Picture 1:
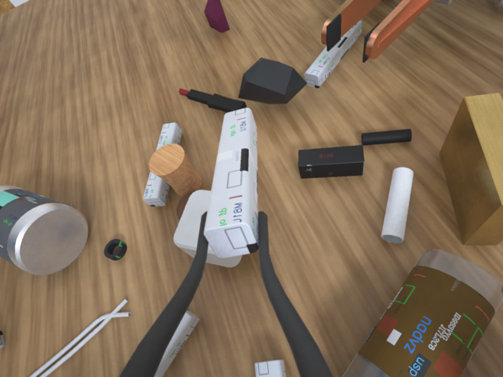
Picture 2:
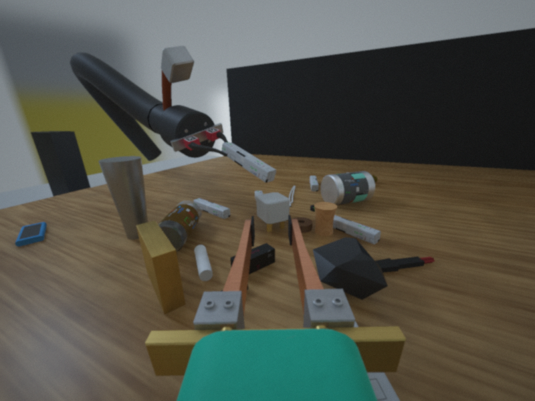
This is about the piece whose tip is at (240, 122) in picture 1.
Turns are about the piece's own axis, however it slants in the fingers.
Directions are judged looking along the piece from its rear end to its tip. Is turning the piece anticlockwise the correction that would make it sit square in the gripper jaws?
no
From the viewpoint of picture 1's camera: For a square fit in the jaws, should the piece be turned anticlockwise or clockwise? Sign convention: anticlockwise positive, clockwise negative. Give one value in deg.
-16
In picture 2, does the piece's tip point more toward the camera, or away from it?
toward
